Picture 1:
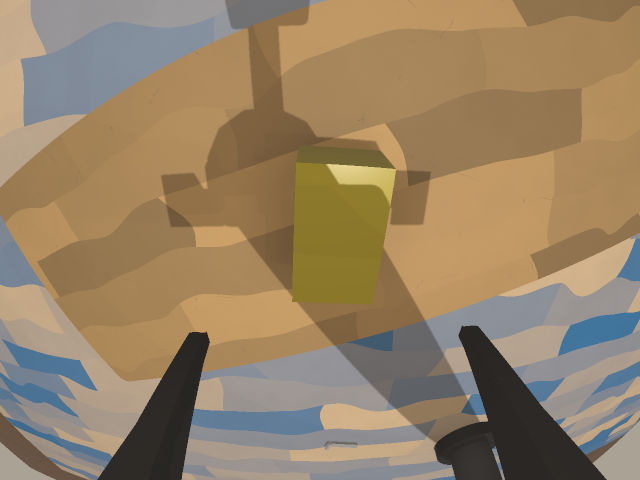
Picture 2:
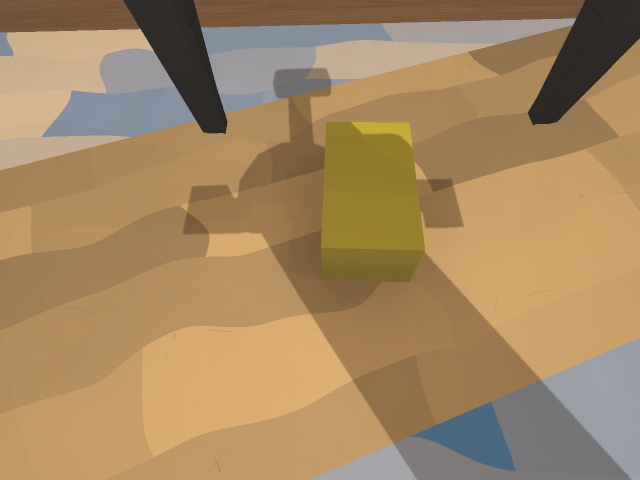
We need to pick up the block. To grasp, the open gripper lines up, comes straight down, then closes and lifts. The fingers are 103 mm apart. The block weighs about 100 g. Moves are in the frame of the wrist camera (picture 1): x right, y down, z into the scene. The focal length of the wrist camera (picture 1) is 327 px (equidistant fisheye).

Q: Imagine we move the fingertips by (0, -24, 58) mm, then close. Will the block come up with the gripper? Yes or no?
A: Yes

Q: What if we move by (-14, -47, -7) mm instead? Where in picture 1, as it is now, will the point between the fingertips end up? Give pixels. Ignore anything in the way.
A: (299, 216)

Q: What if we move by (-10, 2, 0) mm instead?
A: (311, 344)

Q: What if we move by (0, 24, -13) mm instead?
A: (338, 409)

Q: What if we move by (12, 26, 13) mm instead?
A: (362, 382)

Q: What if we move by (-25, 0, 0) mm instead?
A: (273, 338)

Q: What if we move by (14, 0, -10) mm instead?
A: (377, 346)

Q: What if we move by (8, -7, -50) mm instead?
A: (380, 369)

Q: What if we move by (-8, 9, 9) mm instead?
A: (317, 352)
